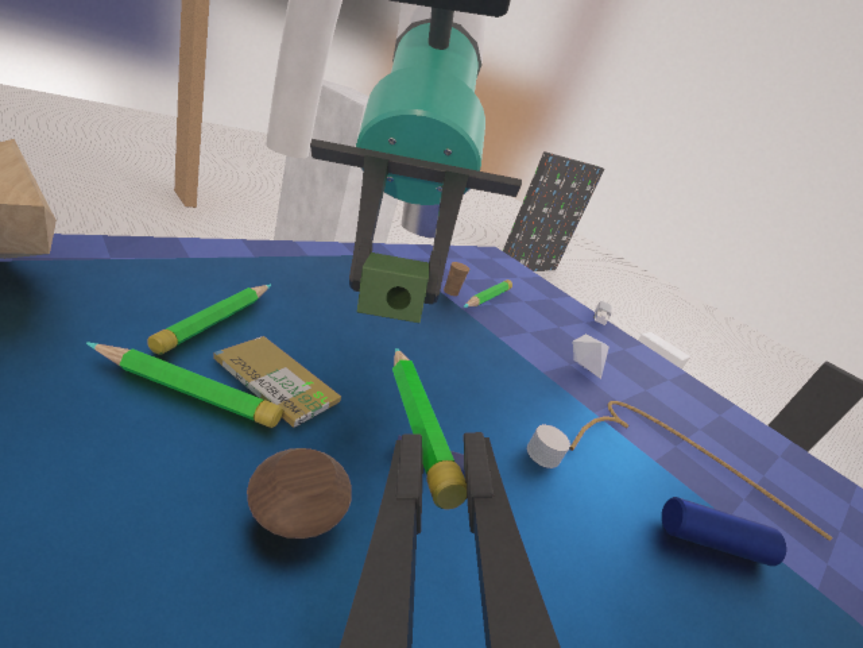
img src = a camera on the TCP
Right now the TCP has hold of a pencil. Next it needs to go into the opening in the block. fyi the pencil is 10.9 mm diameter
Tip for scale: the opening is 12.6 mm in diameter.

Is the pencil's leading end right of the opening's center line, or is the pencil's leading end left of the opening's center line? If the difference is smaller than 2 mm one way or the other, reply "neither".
Right
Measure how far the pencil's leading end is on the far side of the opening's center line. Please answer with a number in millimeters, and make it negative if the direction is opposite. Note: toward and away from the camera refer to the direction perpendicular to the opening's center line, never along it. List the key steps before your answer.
Leading end at (396, 349), opening at (398, 298)
Gap along the axis ≈ 19.1 mm
Pushed straight in, it lands at (399, 334)
Its miss has a component of 34.9 px farther from the camera
Scale that way ≈ 1.8 px/mm
Offset = 34.9 / 1.8 = 19.4 mm
Answer: 19.4
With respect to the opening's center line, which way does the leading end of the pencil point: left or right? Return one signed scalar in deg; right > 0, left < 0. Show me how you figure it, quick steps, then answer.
Leading end at (396, 349)
50 mm back along its center line: (416, 402)
If it were straight, that would be at (386, 403)
The difference has a component of 29.7 px right
At about 2.6 px/mm, that's 29.7 / 2.6 = 11.4 mm
Its tail end leans asin(11.4 / 50) = 13° that way, so its leading end points left
Answer: -13
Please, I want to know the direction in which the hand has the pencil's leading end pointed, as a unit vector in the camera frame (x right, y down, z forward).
[-0.23, -0.36, 0.90]
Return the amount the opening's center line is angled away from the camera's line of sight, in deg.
19
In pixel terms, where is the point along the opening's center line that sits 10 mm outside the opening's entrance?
(397, 304)
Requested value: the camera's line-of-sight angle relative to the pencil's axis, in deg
26
